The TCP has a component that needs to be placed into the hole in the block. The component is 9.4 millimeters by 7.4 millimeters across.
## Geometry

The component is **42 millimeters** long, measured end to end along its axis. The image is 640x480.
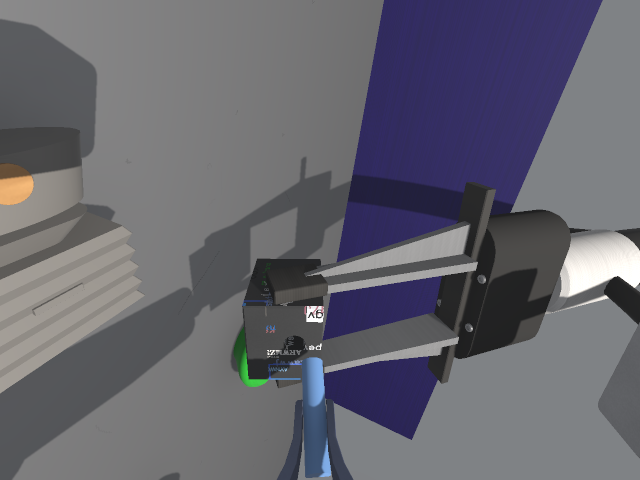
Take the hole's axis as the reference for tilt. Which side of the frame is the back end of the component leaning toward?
Right
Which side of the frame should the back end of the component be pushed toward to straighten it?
Left
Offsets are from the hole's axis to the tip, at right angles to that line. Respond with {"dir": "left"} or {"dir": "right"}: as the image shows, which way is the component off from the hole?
{"dir": "right"}
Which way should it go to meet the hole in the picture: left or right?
Left
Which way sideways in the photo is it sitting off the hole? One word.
right
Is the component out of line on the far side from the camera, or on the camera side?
On the far side from the camera, 1.0 mm.
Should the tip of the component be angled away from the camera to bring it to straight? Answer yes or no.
yes
